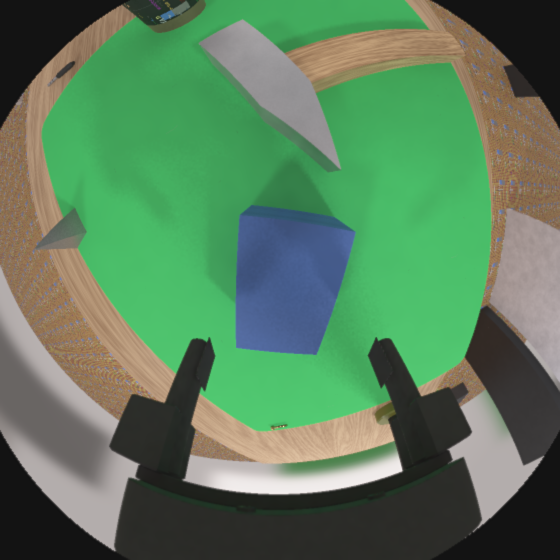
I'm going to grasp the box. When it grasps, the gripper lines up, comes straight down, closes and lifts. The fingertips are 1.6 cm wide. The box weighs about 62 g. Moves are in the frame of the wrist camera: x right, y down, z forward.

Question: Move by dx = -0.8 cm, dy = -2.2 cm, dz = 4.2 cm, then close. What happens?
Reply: It's held firmly, and lifts cleanly.
